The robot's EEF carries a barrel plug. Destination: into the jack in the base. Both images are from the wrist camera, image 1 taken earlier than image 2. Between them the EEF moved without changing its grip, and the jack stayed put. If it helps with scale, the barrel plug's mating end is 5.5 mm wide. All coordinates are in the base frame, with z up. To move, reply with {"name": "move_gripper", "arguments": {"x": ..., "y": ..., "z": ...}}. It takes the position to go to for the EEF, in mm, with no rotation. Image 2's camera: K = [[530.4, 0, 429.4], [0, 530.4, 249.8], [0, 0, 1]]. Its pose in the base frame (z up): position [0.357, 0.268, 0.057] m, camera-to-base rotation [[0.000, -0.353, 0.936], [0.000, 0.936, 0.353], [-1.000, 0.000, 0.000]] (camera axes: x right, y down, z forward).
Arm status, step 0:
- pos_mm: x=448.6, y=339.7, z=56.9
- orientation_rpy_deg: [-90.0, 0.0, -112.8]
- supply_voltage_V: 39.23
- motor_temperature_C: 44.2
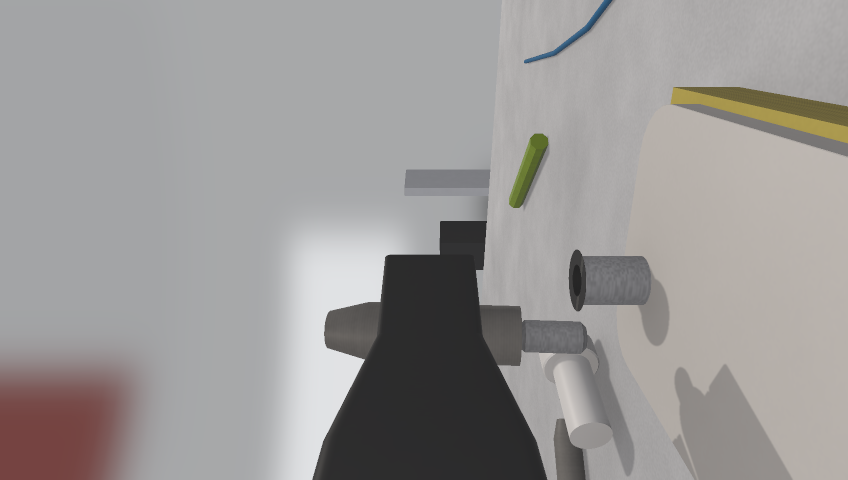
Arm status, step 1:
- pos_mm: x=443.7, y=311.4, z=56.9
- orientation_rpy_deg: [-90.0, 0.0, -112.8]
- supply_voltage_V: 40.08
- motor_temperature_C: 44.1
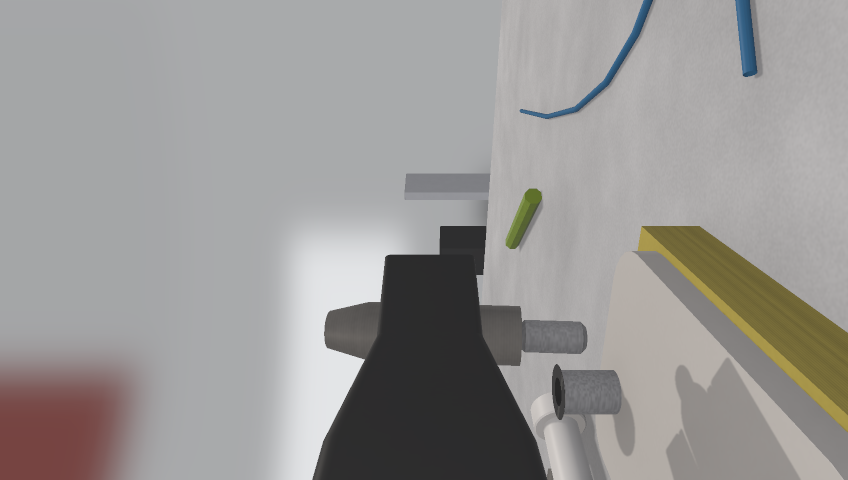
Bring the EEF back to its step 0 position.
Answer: {"name": "move_gripper", "arguments": {"x": 448.6, "y": 339.7, "z": 56.9}}
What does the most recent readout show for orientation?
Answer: [-90.0, 0.0, -112.8]
